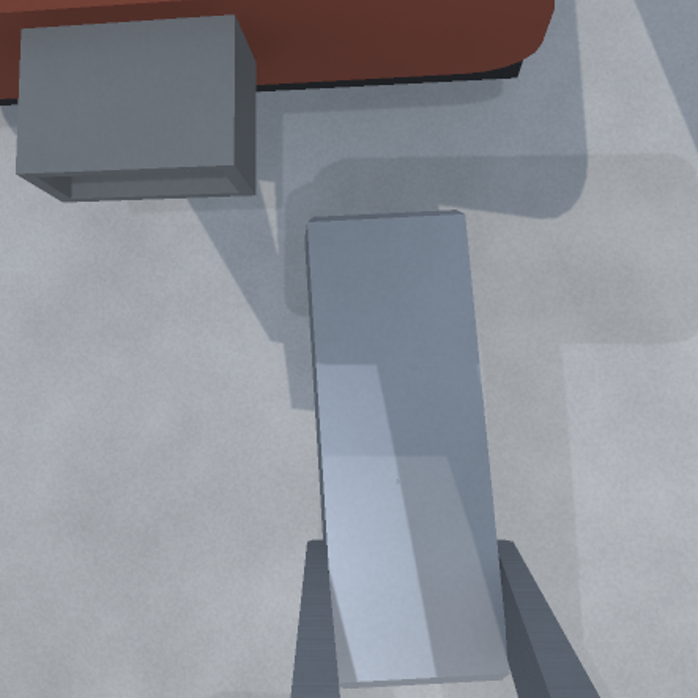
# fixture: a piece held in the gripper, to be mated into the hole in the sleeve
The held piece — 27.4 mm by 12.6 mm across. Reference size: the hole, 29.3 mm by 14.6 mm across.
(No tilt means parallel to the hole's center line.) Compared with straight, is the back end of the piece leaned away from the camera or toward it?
Toward the camera
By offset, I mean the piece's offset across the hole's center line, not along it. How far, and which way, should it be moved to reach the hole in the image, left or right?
41 mm left
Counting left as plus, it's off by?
-41 mm
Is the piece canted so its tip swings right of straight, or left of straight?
Left
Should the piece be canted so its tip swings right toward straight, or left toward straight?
Right
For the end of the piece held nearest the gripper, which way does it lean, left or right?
right
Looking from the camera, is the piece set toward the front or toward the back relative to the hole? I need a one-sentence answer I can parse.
It is set toward the back.
